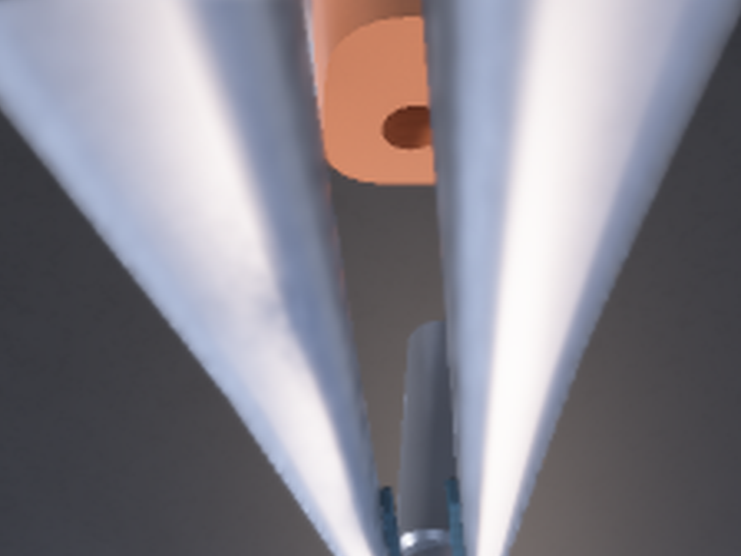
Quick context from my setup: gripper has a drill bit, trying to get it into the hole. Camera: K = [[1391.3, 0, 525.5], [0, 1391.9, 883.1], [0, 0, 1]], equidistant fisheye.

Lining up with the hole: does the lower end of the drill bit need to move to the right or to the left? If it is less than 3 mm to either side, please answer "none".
none
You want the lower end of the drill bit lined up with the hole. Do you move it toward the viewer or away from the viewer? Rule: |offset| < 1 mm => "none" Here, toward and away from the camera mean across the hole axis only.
Away
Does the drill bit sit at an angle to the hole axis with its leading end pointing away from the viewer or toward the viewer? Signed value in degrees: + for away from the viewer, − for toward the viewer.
+10
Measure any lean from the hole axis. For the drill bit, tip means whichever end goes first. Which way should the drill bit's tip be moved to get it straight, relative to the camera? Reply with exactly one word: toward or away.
toward
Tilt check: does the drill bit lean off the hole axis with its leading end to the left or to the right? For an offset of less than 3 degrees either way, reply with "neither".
Right
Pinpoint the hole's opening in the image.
[413, 128]
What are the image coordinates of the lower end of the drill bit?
[441, 340]
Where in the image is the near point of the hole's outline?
[410, 106]
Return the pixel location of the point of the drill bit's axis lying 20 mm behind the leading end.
[437, 433]
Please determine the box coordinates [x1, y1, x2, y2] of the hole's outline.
[381, 105, 445, 149]
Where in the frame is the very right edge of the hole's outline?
[445, 123]
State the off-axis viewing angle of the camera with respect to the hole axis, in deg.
44
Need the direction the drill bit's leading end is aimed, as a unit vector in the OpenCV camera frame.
[0.00, -0.91, 0.42]
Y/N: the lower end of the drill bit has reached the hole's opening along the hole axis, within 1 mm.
No
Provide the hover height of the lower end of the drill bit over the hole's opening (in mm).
51.9
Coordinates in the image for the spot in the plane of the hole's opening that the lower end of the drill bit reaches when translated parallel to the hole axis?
[410, 114]
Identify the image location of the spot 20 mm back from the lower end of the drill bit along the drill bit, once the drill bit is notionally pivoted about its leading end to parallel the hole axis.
[456, 446]
